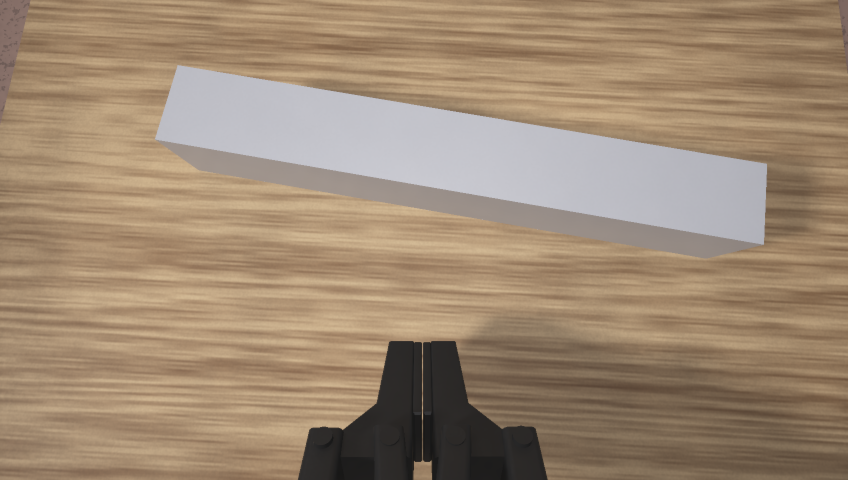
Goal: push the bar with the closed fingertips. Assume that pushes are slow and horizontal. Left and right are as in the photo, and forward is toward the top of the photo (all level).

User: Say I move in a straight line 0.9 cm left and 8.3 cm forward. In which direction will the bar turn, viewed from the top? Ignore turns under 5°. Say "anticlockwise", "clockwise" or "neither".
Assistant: clockwise
